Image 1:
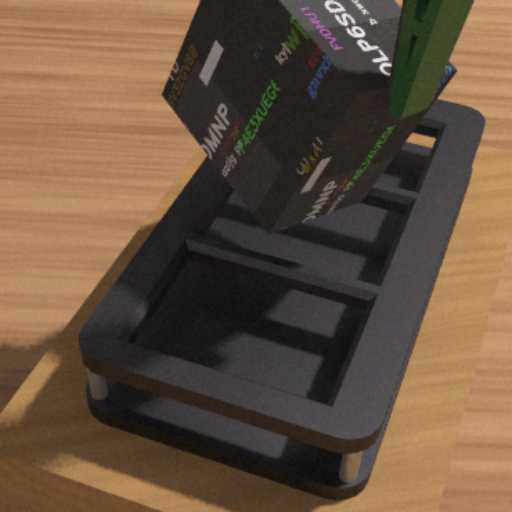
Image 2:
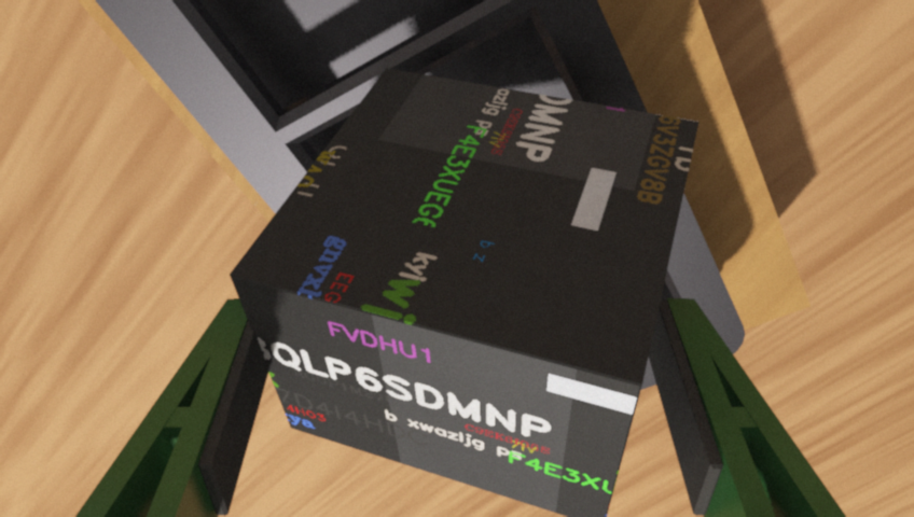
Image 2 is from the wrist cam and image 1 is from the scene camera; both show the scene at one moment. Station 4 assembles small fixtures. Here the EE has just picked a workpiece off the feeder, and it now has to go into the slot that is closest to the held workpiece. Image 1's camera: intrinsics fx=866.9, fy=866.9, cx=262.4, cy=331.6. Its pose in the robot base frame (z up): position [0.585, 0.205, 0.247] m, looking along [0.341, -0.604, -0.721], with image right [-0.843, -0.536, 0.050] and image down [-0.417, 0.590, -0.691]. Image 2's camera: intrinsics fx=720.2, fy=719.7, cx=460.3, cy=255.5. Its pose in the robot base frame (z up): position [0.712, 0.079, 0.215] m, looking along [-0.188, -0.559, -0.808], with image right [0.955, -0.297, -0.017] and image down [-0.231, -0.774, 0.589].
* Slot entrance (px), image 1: (306, 215)
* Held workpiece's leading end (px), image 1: (263, 149)
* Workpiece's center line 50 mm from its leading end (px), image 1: (335, 21)
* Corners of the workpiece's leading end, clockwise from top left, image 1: (161, 95), (259, 76), (361, 202), (267, 235)
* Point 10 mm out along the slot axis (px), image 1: (309, 190)
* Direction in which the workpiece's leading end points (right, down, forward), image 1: [-0.39, 0.54, 0.74]
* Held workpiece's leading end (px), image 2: (530, 181)
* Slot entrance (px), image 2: (457, 164)
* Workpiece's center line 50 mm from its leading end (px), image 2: (442, 382)
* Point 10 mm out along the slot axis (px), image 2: (456, 187)
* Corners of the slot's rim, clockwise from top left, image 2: (297, 147), (531, 19), (613, 182), (399, 278)
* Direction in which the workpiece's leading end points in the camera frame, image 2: [0.34, -0.69, 0.64]
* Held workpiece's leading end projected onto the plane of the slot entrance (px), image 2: (524, 136)
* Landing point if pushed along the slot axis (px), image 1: (260, 200)

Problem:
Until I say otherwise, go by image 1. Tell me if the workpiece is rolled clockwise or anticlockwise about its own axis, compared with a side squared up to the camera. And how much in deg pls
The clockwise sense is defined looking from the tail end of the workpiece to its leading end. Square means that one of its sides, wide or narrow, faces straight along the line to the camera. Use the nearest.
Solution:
Clockwise, 32.0°

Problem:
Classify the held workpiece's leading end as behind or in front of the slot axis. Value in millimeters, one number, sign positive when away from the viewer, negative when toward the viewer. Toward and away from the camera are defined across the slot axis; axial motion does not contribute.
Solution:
5.5

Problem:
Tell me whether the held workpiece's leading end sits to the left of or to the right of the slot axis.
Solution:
Left

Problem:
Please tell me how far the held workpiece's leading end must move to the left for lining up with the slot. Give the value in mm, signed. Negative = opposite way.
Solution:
-15.7

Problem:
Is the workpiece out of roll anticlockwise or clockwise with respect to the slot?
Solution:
Clockwise

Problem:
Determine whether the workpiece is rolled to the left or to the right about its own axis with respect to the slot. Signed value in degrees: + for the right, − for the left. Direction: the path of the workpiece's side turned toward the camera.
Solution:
-29.6

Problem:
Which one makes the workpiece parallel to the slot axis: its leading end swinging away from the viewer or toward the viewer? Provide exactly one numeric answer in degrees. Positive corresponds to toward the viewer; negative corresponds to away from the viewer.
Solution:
6.2

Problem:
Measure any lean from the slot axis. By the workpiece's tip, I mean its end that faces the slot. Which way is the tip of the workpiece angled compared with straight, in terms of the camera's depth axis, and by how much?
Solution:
Away from the camera, 6.2°
